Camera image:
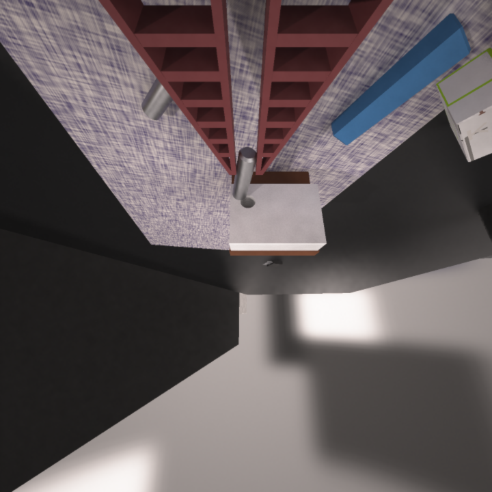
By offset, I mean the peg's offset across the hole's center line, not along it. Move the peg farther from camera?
No

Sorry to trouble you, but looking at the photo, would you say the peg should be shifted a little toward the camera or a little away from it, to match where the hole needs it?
toward

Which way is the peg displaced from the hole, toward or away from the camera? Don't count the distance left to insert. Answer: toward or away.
away

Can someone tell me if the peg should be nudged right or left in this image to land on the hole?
It should be nudged right.

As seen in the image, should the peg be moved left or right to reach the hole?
Right

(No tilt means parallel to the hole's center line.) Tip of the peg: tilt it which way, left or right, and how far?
9° to the right

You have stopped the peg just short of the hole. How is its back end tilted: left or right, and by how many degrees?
Right, 9°
